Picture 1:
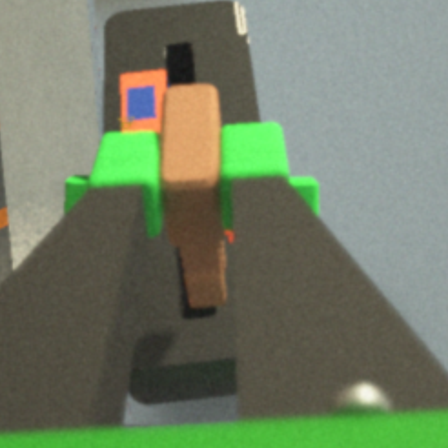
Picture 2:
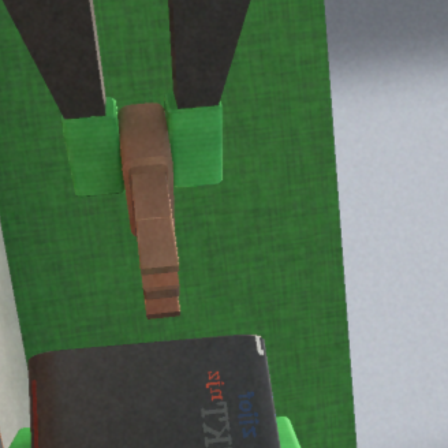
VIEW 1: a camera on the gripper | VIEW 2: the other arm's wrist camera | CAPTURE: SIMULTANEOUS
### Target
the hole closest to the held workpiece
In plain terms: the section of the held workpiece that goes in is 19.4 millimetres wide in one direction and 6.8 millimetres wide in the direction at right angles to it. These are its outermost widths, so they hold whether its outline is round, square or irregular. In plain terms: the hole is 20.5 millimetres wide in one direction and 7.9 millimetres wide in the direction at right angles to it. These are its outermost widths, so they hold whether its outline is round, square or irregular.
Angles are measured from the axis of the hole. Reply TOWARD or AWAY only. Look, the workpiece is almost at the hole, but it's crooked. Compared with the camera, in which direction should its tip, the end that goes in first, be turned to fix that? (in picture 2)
AWAY

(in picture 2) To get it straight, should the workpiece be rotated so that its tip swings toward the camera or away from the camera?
Away from the camera

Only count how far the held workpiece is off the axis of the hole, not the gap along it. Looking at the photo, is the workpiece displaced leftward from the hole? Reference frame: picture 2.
No

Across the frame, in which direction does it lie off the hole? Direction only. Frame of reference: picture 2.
right

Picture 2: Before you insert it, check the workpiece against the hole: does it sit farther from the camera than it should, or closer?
Closer

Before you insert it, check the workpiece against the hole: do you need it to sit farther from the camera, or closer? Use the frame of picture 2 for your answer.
Farther
